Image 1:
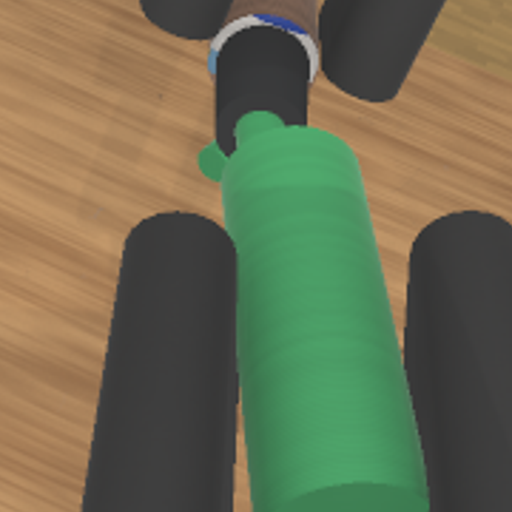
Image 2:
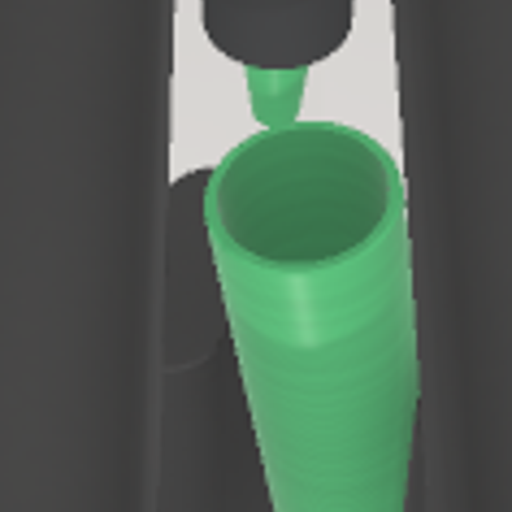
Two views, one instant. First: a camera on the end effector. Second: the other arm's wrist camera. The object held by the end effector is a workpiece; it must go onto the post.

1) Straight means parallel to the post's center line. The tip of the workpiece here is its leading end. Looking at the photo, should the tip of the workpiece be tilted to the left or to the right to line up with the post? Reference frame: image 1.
To the right.
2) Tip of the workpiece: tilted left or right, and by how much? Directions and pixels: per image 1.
Left by 6°
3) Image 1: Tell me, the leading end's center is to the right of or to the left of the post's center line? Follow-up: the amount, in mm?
right, 4 mm
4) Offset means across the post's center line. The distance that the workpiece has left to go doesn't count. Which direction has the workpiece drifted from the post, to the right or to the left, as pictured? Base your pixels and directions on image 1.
It has drifted to the right.
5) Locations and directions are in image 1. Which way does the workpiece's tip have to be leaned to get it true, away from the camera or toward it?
Away
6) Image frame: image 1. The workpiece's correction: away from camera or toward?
Away from the camera.
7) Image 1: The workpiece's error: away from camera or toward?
Toward the camera.
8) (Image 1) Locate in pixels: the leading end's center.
(290, 179)
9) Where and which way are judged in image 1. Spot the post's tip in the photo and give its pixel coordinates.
(258, 182)
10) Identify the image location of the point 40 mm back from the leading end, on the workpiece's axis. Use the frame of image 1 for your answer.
(336, 470)
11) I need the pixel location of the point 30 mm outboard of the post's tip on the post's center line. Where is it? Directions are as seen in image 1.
(251, 364)
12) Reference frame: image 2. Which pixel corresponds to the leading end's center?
(302, 194)
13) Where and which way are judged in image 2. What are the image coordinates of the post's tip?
(275, 109)
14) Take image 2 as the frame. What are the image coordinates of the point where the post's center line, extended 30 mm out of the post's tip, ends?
(271, 335)
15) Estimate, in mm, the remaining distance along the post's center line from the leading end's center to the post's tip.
5 mm
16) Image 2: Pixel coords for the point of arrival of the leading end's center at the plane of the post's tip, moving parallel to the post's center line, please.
(304, 156)
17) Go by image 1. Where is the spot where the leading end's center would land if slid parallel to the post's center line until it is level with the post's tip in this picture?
(290, 156)
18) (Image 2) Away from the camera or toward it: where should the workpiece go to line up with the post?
Away from it
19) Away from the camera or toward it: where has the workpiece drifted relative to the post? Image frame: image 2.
Toward it
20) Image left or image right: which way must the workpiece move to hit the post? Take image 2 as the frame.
Image left
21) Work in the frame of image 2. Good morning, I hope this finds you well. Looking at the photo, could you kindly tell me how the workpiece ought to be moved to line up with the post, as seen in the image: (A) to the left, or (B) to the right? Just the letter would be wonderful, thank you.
A
